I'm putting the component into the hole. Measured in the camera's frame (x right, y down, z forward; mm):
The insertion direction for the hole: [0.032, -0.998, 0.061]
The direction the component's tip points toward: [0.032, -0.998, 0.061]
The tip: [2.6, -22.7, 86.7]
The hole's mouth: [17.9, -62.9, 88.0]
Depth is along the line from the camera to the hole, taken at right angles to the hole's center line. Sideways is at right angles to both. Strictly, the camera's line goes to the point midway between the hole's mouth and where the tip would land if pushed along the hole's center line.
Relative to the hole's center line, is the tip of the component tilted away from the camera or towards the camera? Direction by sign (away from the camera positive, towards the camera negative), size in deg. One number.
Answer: 0
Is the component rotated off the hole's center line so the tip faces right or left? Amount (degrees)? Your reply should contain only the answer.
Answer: 0 deg
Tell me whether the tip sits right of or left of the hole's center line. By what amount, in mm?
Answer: 14 mm left
